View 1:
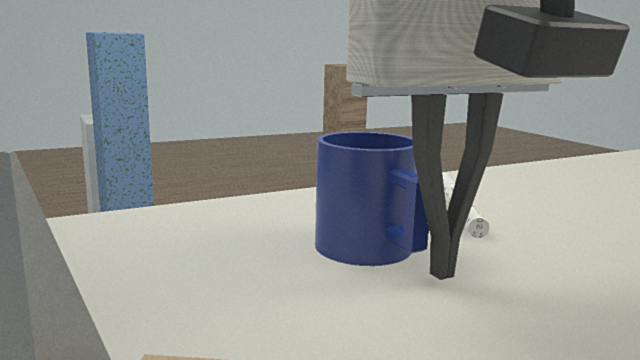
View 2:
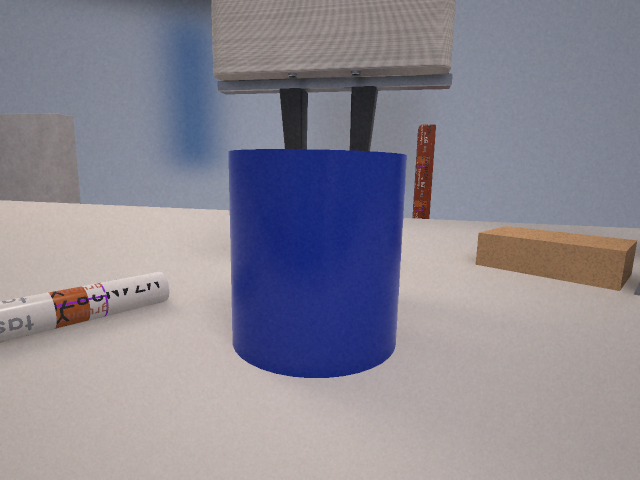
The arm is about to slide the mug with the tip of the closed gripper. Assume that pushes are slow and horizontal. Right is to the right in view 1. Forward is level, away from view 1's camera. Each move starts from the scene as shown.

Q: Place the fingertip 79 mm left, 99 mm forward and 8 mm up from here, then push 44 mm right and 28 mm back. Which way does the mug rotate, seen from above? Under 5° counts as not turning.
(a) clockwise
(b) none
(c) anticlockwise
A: a

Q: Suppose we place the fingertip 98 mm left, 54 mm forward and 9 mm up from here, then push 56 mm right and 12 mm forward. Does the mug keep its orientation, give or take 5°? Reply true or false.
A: false

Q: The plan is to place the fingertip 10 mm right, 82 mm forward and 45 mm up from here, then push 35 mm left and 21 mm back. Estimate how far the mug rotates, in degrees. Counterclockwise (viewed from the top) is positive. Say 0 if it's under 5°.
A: 0

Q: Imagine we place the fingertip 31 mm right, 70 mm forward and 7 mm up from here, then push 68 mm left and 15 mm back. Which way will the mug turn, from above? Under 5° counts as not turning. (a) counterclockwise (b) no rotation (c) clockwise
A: b

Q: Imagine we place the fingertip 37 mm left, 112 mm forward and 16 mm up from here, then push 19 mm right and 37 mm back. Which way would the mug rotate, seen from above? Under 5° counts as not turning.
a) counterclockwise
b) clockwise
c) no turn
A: b

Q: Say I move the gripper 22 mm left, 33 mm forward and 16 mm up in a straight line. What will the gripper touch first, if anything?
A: The mug

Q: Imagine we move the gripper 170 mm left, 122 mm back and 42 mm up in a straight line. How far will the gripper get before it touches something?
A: About 204 mm
